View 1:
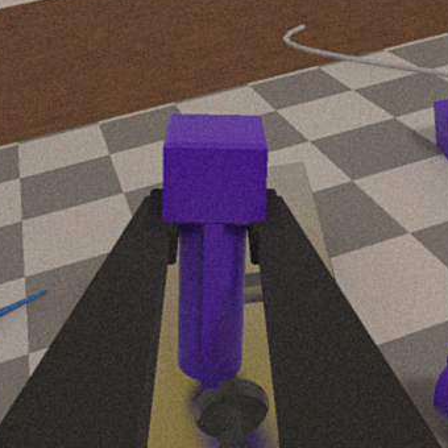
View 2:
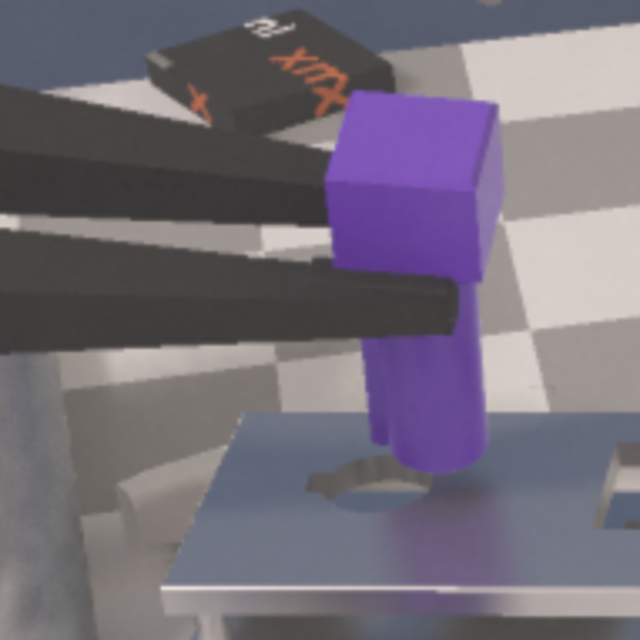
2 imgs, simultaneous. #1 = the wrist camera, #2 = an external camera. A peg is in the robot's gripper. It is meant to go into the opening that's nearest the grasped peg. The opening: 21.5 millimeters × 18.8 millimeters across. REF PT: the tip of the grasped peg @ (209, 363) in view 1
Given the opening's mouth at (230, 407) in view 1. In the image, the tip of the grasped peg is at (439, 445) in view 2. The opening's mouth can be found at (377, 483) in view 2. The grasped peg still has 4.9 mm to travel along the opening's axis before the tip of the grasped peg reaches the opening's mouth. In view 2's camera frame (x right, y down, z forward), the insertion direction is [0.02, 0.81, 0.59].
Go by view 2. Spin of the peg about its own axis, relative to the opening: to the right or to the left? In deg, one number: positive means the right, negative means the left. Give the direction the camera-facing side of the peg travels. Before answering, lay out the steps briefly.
Across its tip, its midline runs from (387, 441) to (490, 449)
Matched to the opening, that would run from (387, 440) to (490, 449)
So it's rolled about 0°
Answer: 0
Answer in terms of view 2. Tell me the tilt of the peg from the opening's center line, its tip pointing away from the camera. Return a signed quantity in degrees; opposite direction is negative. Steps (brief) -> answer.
If it were straight, the peg would be seen about 61° from end-on
It's seen about 49° from end-on
Its tail end leans 61 - 49 = 12° nearer to the camera, so its tip points further from the camera
Answer: 12
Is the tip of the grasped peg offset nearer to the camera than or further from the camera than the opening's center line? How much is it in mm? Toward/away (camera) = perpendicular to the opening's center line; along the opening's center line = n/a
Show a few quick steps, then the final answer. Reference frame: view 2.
View 2: tip at (439, 445), opening at (377, 483)
View 1: tip at (209, 363), opening at (230, 407)
Let g be the gap along the axis, d the offset away from view 2's camera, and s the offset to the right in view 2
s ≈ 11.0 mm
In view 2 it looks 4.9 mm out along the axis: 0.87 g + 0.49 d - 0.01 s = 4.9
In view 1 it looks -3.2 mm across the axis (right is positive): -0.99 d - 0.15 s = -3.2
Solving: g = 4.9 mm, d = 1.6 mm
Answer: 1.6 mm further
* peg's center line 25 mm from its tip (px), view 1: (211, 274)
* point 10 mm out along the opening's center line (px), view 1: (224, 374)
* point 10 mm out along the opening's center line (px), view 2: (369, 431)
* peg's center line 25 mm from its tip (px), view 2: (429, 328)
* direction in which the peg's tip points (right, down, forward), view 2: [-0.07, 0.69, 0.72]
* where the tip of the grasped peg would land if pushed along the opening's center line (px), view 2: (442, 470)
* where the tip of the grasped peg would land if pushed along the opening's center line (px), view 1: (212, 378)
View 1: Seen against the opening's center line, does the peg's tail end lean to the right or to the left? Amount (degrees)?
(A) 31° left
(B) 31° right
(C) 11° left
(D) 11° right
D
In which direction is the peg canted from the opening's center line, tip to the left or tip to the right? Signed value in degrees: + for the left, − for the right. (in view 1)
11
